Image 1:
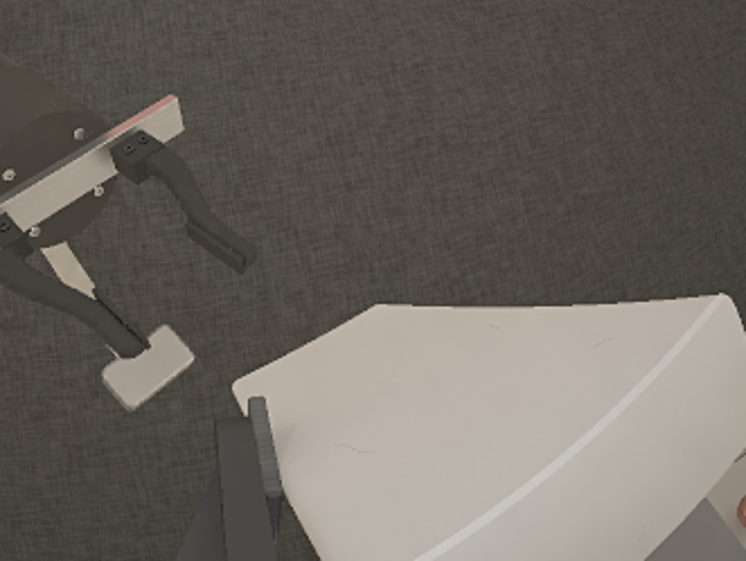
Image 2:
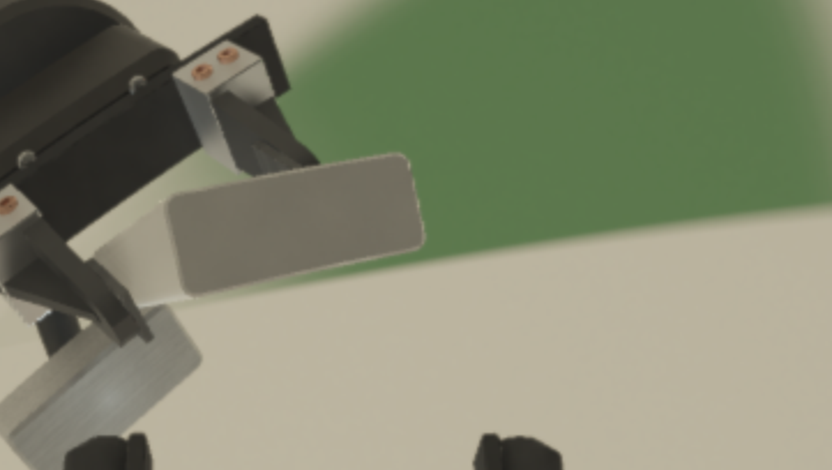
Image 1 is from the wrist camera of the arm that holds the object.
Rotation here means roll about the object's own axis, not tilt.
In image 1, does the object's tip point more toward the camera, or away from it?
Away

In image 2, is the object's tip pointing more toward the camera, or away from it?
Toward

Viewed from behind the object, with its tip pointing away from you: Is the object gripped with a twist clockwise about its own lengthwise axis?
No

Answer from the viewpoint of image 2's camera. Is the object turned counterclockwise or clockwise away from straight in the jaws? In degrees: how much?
23.0° clockwise

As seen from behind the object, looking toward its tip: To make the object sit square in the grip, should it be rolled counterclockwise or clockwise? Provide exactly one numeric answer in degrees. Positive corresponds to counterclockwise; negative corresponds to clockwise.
-23.0

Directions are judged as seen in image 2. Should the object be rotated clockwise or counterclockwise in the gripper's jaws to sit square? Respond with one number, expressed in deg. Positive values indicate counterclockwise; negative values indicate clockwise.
+23.0
